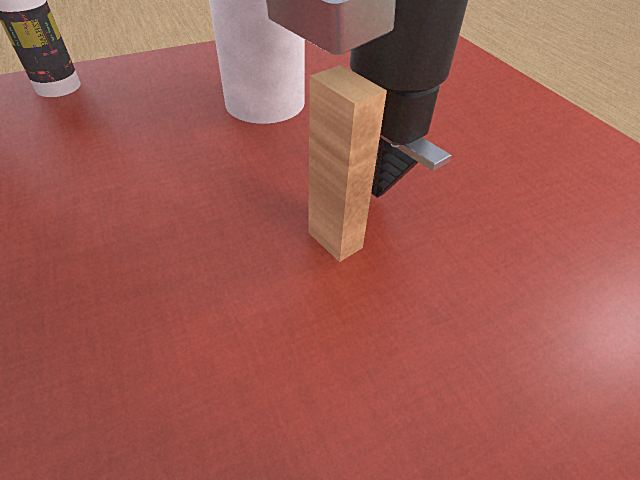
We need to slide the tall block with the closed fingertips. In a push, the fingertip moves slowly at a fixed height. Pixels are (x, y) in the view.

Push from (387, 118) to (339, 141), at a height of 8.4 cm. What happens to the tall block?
It starts to tip over.
